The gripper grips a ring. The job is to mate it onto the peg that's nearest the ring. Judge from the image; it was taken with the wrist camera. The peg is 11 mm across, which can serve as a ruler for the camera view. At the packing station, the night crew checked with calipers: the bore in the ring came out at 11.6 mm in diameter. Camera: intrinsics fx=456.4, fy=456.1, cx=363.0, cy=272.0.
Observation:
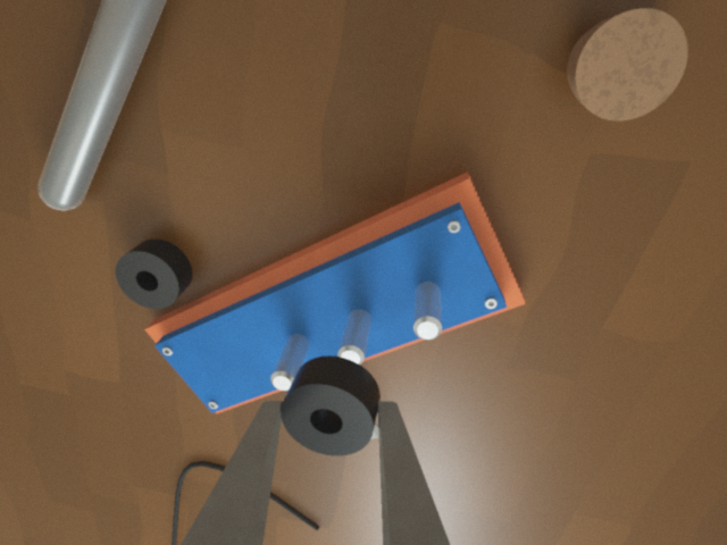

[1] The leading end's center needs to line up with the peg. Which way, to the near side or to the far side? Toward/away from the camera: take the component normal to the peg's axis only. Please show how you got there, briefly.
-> Leading end at [336, 390], peg at [350, 358]
Gap along the axis ≈ 21.7 mm
Pushed straight on, it lands at [346, 354]
Its miss has a component of 2.8 px to the near side
Scale that way ≈ 1.9 px/mm
Offset = 2.8 / 1.9 = 1.5 mm
=> Far side
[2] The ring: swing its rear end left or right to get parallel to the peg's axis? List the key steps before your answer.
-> Leading end at [336, 390]
10 mm back along its center line: [330, 410]
If it were straight, that would be at [331, 410]
The difference has a component of 1.7 px left
At about 2.84 px/mm, that's 1.7 / 2.84 = 0.6 mm
Its rear end leans asin(0.6 / 10) = 3° that way, so its leading end points right
=> Right
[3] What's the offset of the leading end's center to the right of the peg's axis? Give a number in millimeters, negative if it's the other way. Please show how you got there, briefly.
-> Leading end at [336, 390], peg at [350, 358]
Gap along the axis ≈ 21.7 mm
Pushed straight on, it lands at [346, 354]
Its miss has a component of 5.0 px left
Scale that way ≈ 2.42 px/mm
Offset = 5.0 / 2.42 = 2.1 mm
=> -2.1
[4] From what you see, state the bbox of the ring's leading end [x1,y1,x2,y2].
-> [294, 355, 380, 423]
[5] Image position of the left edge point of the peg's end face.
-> [341, 356]
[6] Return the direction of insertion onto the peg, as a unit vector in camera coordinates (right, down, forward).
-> [0.13, -0.46, 0.88]
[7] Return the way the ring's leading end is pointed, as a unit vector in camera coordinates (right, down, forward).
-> [0.19, -0.45, 0.87]
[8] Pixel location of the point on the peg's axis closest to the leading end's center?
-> [341, 395]
